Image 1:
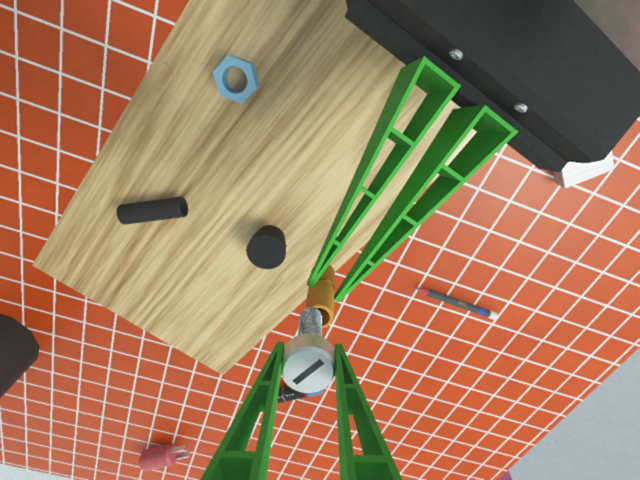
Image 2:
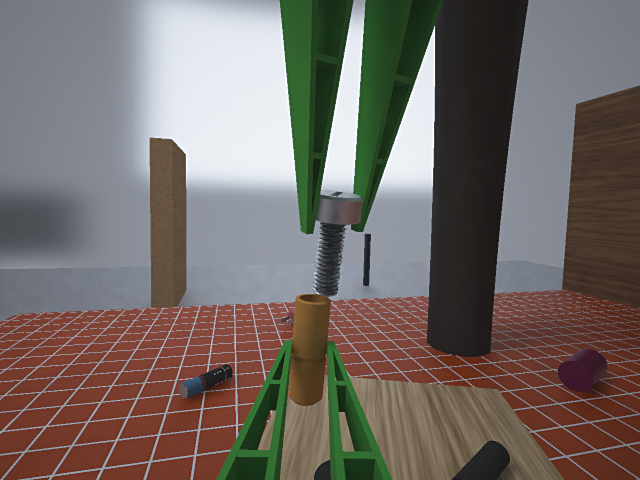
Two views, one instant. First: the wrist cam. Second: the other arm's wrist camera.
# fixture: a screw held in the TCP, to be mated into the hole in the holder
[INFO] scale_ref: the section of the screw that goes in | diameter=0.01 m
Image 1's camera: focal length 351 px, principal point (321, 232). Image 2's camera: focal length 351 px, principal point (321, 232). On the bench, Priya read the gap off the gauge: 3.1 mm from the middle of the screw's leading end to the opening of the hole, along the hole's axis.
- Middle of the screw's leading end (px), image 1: (310, 316)
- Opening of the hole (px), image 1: (318, 317)
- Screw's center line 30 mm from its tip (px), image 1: (308, 358)
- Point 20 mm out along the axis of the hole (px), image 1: (315, 348)
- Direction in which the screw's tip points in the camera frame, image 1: [-0.01, -0.28, 0.96]
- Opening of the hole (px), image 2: (313, 298)
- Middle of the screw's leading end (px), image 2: (325, 291)
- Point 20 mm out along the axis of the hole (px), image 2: (317, 246)
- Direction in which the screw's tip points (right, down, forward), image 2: [-0.11, 0.96, 0.24]
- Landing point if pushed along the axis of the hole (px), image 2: (324, 299)
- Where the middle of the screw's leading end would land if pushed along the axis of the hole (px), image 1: (311, 312)
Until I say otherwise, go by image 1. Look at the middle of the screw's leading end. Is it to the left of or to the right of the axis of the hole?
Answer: Left
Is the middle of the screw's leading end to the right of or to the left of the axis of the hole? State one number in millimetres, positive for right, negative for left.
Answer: -3.5
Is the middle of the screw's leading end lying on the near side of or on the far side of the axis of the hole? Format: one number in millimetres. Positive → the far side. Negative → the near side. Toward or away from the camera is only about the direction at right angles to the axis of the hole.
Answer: -2.4
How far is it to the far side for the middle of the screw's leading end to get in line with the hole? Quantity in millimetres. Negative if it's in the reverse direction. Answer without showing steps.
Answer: 2.4
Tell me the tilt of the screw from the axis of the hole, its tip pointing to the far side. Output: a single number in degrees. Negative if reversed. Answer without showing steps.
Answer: 9
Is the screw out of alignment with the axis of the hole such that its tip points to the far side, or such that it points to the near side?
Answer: Far side
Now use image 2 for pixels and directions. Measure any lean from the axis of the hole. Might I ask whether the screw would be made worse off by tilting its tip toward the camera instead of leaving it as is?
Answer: No
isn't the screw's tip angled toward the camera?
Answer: no
